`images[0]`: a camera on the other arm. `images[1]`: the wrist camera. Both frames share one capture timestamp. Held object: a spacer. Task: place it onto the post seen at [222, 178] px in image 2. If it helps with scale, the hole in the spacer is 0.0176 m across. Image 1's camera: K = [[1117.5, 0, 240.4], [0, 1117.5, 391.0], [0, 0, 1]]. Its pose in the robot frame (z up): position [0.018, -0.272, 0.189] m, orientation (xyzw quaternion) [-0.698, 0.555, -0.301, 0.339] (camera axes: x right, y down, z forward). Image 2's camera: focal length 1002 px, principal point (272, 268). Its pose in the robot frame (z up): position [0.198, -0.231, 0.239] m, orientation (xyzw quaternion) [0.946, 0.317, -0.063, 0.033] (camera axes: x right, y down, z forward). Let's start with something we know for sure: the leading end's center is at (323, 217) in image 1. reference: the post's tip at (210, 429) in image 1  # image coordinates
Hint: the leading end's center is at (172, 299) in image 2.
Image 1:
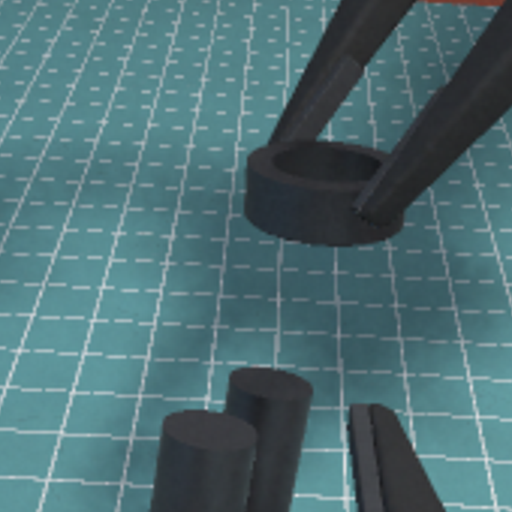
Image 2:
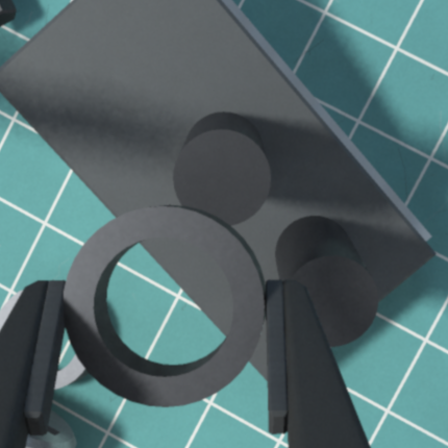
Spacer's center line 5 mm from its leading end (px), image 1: (326, 187)
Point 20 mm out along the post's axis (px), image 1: (227, 319)
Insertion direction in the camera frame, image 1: [-0.15, 0.92, 0.36]
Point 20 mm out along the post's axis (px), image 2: (220, 197)
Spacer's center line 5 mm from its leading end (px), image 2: (167, 304)
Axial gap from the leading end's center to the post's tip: 39 mm
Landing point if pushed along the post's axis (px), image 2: (185, 240)
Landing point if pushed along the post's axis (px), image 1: (281, 442)
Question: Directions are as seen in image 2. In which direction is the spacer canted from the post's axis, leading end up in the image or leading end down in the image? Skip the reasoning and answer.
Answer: Down
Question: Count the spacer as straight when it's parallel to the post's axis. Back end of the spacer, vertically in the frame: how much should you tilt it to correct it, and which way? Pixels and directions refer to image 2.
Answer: 9°, down
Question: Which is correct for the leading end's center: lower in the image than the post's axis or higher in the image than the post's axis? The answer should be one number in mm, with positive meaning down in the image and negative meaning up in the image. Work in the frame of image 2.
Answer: 11
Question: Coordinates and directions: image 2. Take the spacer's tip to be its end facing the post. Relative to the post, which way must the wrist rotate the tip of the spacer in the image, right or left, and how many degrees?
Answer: Left, 4 degrees
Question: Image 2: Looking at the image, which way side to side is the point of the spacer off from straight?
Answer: Right
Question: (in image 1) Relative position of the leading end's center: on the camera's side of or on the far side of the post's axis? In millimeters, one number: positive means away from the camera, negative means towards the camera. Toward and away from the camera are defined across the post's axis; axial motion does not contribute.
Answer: 0
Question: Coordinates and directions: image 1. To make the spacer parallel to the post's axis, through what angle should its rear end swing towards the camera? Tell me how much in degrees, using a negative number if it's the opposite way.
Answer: -8
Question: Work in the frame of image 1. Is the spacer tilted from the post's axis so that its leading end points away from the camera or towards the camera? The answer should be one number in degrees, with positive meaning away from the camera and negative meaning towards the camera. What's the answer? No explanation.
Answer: 8
